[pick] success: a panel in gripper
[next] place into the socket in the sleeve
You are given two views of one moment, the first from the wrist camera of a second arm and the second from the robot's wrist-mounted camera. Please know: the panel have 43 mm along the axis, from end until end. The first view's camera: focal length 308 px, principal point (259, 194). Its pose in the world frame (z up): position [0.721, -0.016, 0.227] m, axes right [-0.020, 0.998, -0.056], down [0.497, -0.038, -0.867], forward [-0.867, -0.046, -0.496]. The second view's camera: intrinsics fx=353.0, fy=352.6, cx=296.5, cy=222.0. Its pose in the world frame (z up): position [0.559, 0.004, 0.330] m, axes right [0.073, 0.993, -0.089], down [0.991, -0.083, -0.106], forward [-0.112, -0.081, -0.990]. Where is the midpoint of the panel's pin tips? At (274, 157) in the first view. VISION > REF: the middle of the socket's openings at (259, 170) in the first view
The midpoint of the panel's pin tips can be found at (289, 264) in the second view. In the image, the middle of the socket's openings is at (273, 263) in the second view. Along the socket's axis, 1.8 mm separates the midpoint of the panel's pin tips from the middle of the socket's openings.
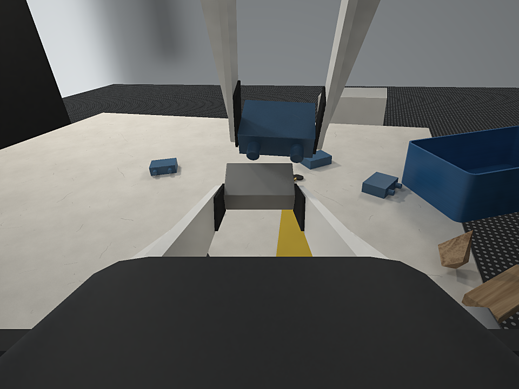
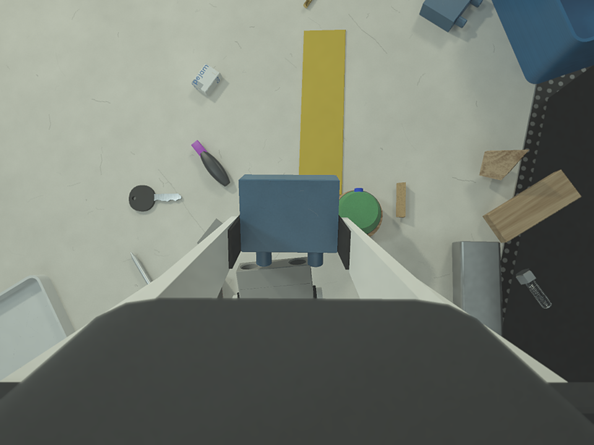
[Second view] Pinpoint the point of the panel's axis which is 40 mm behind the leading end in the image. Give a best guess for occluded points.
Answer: (289, 182)
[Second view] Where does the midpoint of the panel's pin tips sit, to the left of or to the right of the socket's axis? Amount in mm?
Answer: Right, 7.8 mm
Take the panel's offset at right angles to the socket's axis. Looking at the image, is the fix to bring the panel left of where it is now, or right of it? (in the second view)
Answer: The fix is to bring it left.
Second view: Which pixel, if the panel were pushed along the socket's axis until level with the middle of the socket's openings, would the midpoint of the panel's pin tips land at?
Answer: (290, 267)
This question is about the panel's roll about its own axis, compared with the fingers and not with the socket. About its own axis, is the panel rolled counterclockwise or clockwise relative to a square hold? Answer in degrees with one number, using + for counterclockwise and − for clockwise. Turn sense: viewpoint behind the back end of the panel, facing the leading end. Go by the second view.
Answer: -2
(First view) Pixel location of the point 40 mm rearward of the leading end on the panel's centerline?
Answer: (279, 113)
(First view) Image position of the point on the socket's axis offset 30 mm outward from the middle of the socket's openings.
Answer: (259, 137)
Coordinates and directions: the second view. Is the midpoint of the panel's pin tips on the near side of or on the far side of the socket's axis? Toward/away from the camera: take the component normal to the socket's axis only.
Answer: Near side
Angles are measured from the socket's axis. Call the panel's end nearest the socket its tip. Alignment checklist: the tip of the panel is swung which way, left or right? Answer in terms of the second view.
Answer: left
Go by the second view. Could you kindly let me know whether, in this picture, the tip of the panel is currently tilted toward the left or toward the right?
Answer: The tip is tilted toward the left.
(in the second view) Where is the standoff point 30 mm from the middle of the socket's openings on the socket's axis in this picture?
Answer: (266, 206)
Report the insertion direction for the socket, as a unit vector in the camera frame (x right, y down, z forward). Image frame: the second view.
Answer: [0.10, 0.97, 0.23]
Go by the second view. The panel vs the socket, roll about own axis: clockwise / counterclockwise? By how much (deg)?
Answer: Clockwise, 1 degree
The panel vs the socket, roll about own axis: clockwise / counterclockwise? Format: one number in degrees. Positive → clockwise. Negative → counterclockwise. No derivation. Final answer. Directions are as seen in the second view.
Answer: 1
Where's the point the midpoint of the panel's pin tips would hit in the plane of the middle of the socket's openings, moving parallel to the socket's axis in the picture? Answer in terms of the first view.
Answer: (274, 159)
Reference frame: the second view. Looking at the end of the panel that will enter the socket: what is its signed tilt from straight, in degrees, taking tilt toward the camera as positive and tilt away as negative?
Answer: -3°
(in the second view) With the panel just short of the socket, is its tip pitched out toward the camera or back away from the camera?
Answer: Back away from the camera
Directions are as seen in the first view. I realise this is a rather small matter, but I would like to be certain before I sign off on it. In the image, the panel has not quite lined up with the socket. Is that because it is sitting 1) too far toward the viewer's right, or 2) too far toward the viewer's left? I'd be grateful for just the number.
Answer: 1
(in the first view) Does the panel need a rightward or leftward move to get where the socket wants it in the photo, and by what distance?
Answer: Leftward, 8.8 mm
